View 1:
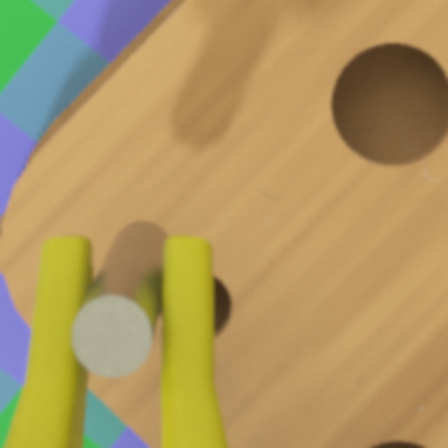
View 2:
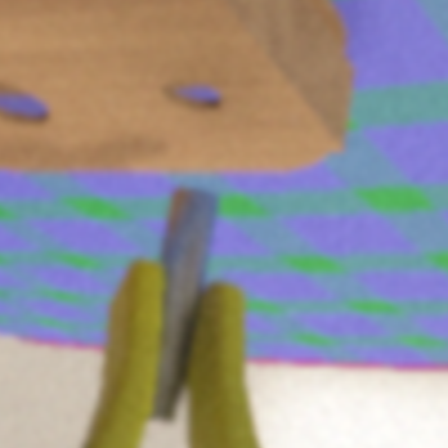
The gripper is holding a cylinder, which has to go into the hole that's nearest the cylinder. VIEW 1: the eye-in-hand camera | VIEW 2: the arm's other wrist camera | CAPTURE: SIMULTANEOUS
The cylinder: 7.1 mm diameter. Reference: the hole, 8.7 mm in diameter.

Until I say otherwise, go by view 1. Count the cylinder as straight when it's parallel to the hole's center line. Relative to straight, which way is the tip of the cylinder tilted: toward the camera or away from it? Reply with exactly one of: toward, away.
away
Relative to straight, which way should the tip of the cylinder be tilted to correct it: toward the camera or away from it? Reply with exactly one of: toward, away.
toward
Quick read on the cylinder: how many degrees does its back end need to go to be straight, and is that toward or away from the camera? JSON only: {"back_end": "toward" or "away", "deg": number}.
{"back_end": "away", "deg": 4}
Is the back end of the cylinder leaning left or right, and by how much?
Left, 3°
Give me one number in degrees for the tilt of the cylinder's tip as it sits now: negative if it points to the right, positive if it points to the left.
-3°
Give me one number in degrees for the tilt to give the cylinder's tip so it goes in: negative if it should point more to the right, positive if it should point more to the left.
+3°
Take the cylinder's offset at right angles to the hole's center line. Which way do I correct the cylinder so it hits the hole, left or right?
right
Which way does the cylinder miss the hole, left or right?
left
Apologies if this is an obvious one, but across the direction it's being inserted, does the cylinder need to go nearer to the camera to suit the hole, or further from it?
further
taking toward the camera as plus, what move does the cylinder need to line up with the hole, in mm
-9 mm
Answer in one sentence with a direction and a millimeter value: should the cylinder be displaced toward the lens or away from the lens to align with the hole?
It should be displaced 9 mm away from the lens.
